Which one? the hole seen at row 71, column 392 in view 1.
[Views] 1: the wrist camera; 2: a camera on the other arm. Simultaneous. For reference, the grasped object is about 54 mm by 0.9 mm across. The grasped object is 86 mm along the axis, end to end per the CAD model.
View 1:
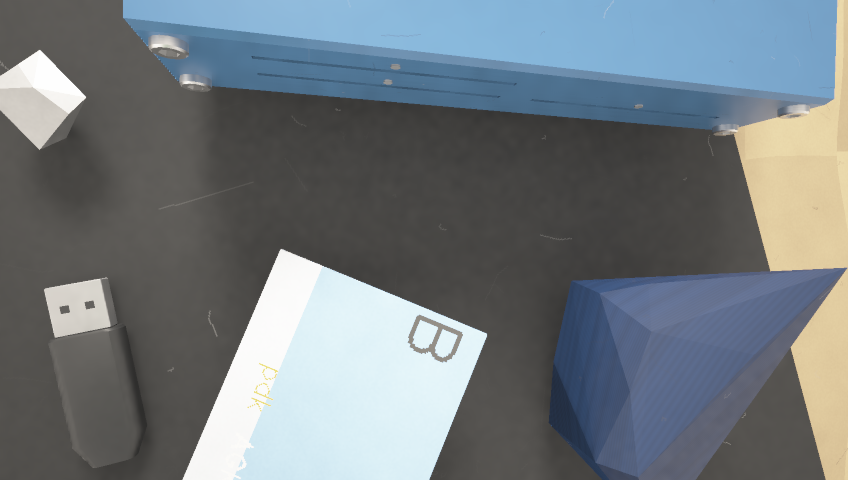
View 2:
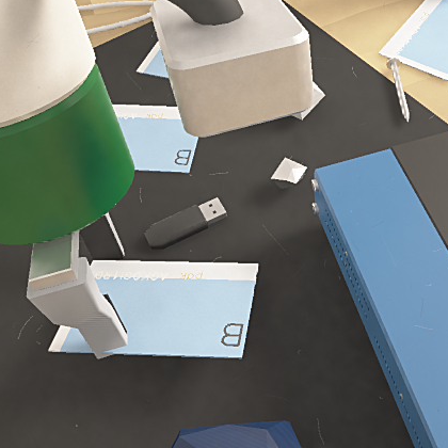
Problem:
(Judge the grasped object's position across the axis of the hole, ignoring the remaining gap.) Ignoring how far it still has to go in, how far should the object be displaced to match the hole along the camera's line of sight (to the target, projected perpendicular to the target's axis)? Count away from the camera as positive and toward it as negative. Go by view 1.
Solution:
-17 mm

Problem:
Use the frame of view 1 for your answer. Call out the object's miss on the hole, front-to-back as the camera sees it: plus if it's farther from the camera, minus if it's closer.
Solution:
+17 mm

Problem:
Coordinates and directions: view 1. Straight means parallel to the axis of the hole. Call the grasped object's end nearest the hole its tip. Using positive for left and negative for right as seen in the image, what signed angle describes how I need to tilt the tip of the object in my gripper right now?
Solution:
21°

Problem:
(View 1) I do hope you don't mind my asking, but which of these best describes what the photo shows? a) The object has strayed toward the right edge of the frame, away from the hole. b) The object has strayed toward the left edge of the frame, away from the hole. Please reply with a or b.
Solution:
b
